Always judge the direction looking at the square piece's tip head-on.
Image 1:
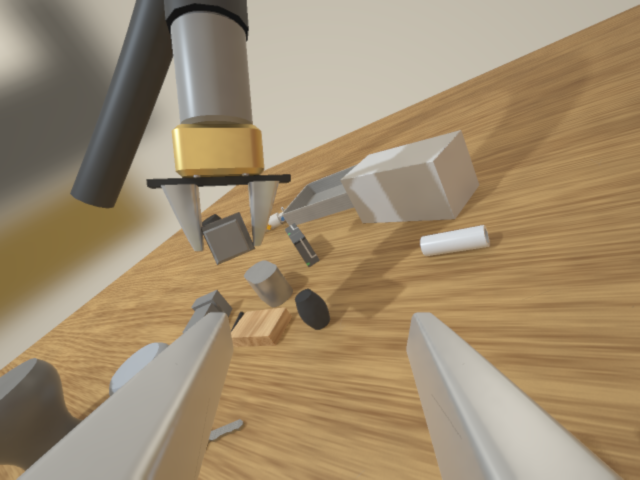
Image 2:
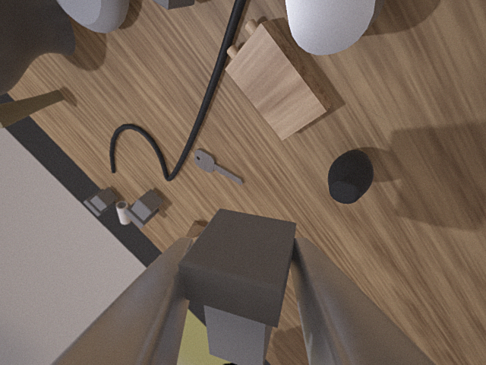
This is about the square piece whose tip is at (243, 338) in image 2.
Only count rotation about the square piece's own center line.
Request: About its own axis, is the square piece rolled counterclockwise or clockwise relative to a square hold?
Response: counterclockwise
